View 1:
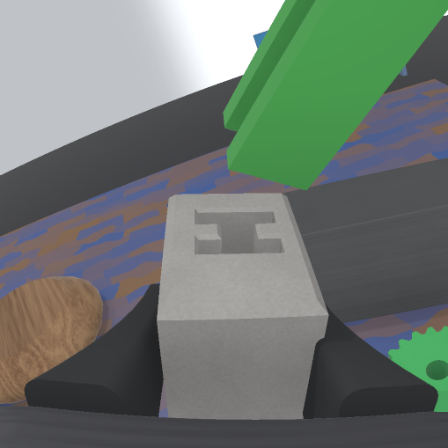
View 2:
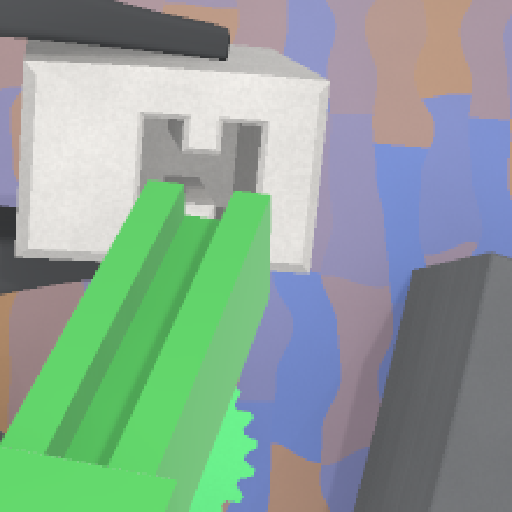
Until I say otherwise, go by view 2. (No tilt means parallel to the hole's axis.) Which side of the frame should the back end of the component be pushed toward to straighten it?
Right
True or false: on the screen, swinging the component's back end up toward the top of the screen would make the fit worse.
False
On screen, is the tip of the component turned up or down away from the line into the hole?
up
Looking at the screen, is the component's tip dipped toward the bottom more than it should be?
No
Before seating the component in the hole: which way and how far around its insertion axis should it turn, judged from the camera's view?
clockwise 4.7°
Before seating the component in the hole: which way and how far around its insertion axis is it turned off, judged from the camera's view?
counterclockwise 4.7°
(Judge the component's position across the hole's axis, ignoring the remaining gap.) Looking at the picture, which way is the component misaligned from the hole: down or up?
Down
